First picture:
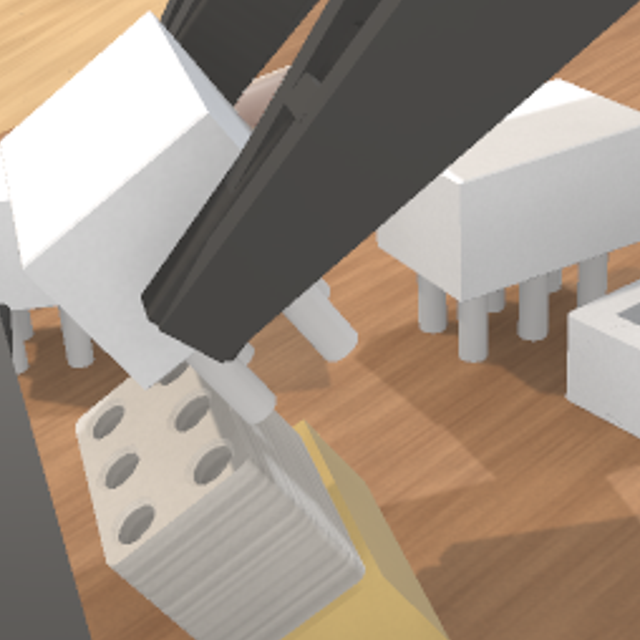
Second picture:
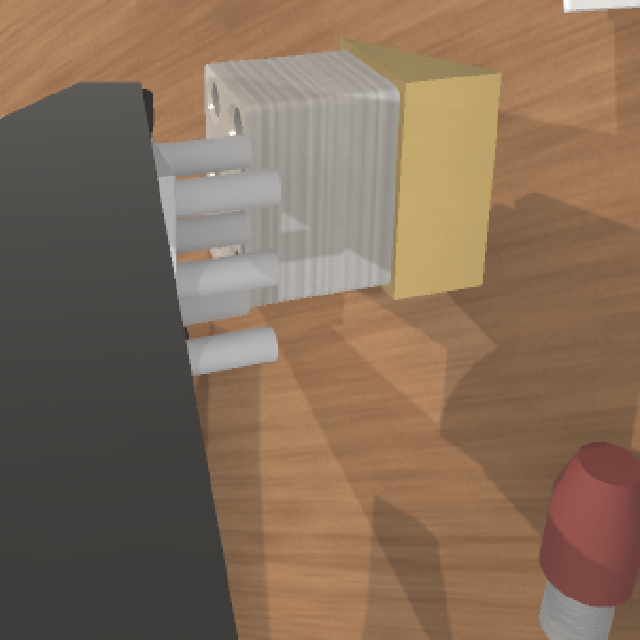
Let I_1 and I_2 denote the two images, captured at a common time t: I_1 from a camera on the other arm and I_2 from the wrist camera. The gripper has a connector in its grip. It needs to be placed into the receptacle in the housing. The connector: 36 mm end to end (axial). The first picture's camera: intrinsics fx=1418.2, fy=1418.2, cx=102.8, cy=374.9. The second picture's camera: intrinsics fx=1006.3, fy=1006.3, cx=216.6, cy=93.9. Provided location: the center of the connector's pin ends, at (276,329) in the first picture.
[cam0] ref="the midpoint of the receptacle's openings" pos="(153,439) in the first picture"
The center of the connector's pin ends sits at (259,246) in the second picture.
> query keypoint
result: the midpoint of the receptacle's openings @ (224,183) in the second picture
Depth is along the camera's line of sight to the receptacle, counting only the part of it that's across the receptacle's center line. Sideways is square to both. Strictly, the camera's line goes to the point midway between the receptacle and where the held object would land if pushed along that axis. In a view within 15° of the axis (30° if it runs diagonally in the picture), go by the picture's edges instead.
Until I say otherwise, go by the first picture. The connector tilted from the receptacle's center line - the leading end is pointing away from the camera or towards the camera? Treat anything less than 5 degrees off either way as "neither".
neither
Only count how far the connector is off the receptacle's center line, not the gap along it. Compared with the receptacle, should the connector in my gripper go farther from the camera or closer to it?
It should go farther from the camera.
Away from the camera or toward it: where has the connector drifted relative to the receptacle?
Toward it
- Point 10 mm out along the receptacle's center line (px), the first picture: (103,392)
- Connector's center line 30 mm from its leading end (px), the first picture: (123,163)
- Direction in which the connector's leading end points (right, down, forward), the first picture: [0.64, 0.62, 0.45]
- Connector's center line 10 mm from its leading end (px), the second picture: (190,256)
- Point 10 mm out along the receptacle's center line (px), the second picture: (163,191)
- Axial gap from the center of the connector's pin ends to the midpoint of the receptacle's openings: 1 mm
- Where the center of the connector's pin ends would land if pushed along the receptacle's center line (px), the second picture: (267,245)
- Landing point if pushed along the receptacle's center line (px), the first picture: (282,336)
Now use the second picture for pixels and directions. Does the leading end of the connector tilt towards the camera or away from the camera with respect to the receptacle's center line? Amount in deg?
Away, 1 degree
